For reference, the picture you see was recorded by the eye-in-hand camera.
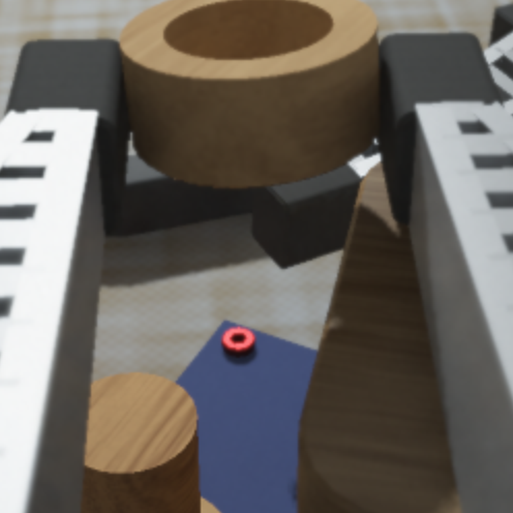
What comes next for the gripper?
Tilt the grasped ring's back end 3 degrees right and 7 degrees closer to the camera, pivoting on its lower end. Move the grasped ring 14.8 mm left. Then guide it straight on.
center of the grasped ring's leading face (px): (256, 129)
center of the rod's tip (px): (128, 420)
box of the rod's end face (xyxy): [59, 372, 196, 472]
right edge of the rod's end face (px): (197, 416)
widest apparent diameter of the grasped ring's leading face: 249 px
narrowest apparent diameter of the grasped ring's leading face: 107 px
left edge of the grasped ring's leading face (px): (132, 141)
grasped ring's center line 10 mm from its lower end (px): (249, 36)
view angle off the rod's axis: 45 degrees
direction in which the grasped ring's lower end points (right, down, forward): [0.06, 0.91, 0.41]
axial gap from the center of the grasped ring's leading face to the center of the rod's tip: 38.7 mm
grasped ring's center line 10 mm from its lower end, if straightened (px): (256, 41)
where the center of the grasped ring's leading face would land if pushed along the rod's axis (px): (257, 413)
